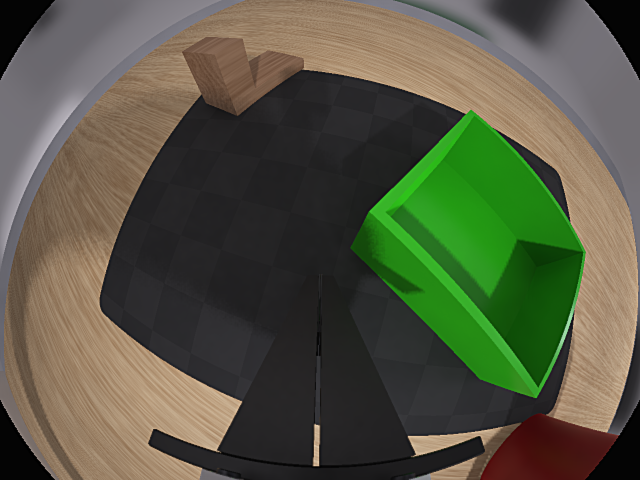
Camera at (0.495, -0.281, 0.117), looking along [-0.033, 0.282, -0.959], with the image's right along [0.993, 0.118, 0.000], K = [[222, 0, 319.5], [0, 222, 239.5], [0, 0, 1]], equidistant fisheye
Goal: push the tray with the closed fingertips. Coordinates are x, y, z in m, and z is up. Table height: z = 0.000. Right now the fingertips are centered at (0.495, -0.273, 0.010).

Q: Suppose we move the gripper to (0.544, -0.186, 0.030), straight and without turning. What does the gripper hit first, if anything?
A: The tray

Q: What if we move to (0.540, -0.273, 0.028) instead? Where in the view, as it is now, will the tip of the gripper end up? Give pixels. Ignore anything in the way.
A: (426, 292)

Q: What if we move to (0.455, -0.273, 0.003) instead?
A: (245, 277)
